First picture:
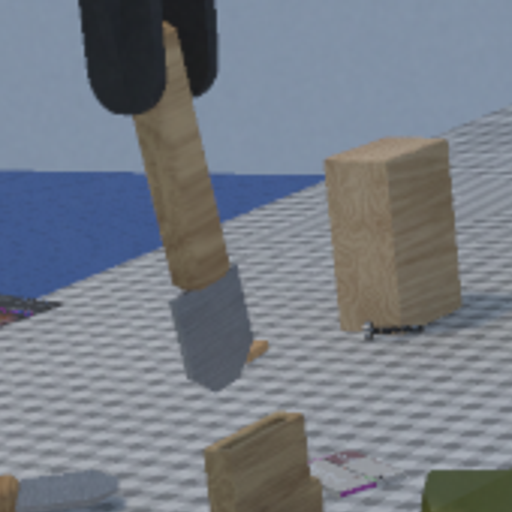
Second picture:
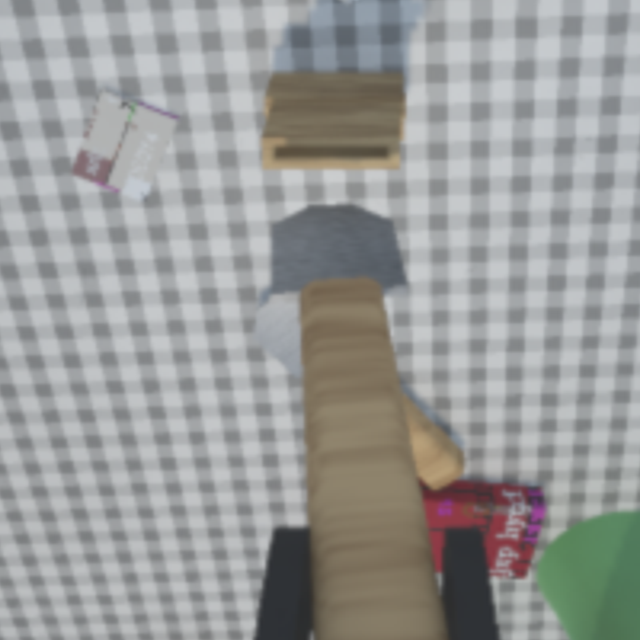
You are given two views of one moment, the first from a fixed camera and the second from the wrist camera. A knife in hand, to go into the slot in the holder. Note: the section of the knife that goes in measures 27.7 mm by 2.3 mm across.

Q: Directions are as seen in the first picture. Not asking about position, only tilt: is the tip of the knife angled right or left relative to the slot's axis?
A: right

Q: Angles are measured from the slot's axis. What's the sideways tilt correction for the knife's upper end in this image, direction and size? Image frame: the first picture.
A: Right, 6°

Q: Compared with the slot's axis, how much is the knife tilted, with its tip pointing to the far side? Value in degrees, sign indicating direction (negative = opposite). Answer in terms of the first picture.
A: 4

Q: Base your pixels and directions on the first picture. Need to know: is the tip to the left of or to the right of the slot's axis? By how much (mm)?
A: left, 6.0 mm

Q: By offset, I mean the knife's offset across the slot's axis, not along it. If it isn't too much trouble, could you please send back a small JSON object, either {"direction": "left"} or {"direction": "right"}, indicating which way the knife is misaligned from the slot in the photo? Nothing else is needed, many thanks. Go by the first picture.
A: {"direction": "left"}

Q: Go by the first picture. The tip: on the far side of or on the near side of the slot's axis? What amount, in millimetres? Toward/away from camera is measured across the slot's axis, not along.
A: far side, 4.2 mm

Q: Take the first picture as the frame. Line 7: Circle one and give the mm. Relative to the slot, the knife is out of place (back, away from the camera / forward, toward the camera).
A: Back, away from the camera, 4.2 mm
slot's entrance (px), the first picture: x=254, y=431
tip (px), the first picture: x=227, y=385
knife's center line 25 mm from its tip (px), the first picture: x=207, y=300
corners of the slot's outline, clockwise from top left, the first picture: x=217, y=447, x=279, y=414, x=290, y=415, x=228, y=448
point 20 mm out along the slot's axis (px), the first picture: x=246, y=361
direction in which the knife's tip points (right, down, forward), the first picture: [0.20, 0.94, 0.29]
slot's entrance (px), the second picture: x=331, y=153
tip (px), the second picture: x=330, y=206
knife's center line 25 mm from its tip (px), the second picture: x=338, y=276
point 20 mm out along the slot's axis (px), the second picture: x=326, y=196
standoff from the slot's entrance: 12.7 mm
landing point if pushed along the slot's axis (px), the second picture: x=333, y=178
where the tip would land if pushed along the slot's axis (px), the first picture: x=232, y=429
